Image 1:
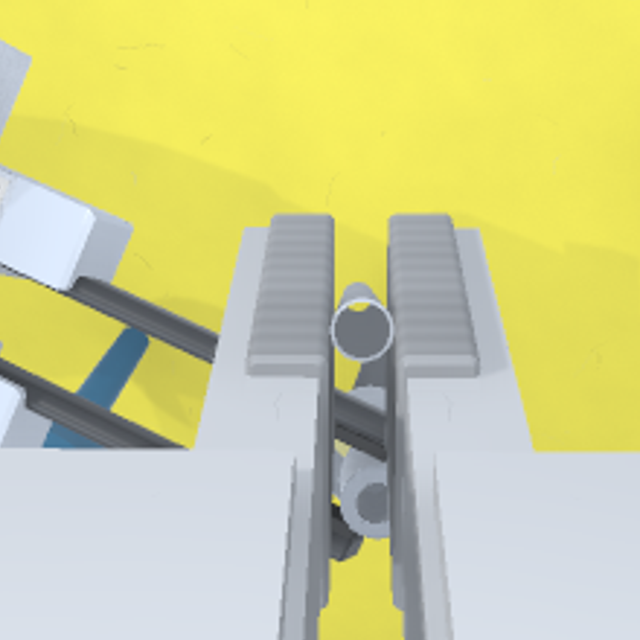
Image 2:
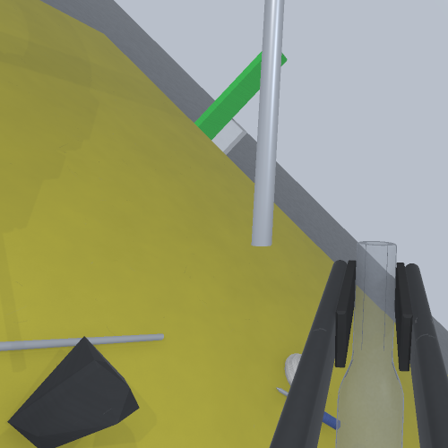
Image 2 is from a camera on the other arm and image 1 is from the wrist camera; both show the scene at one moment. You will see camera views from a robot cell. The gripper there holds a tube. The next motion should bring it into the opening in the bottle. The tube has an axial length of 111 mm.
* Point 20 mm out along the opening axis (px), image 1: (379, 527)
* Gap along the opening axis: 0.2 mm
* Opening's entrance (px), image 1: (376, 503)
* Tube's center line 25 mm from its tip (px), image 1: (358, 301)
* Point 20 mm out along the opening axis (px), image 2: (379, 173)
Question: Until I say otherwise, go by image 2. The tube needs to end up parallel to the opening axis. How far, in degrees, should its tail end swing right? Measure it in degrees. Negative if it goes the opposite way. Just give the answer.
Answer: 0
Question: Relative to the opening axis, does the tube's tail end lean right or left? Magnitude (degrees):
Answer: 0°
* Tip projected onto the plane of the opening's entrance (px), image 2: (261, 245)
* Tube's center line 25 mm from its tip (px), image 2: (267, 143)
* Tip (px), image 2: (261, 245)
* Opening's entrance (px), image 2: (377, 243)
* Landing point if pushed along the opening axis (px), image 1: (357, 297)
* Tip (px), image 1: (357, 297)
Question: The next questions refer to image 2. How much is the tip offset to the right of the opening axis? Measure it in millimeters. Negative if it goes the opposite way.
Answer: -30.1
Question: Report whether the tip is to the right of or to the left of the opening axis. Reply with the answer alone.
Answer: Left
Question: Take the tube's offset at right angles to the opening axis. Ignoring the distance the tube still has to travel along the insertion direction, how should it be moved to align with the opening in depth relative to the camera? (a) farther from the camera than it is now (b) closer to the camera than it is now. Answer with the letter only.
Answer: a
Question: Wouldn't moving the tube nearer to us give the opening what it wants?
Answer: No
